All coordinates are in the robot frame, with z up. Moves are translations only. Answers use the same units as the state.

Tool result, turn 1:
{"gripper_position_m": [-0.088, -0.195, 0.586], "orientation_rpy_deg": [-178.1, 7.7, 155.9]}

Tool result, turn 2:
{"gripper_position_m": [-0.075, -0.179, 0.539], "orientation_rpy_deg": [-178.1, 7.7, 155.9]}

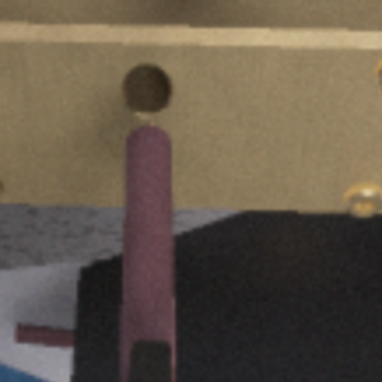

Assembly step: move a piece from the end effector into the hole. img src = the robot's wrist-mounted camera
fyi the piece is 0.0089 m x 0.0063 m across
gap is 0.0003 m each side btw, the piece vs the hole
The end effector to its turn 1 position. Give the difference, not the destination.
[-0.013, -0.016, 0.047]
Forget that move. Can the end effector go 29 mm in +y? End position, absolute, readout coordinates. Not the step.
[-0.075, -0.150, 0.539]
